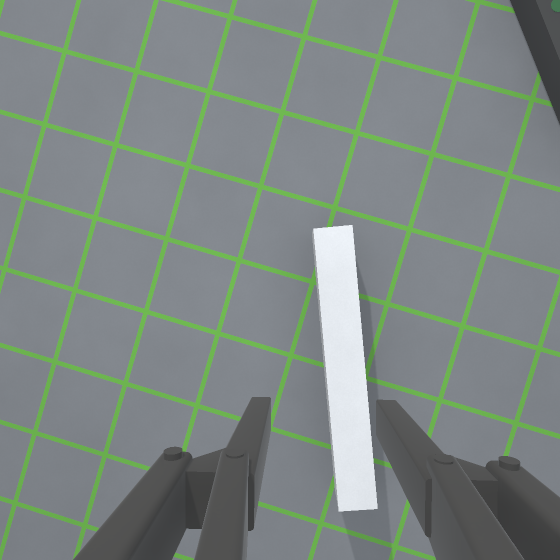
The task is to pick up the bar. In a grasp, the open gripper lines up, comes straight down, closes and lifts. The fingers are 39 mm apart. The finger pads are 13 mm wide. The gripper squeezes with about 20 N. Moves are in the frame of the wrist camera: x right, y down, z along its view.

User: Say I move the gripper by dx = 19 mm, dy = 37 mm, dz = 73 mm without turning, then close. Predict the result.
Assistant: It's held firmly, and lifts cleanly.

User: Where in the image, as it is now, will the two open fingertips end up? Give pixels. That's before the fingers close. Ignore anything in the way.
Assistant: (308, 439) and (380, 441)
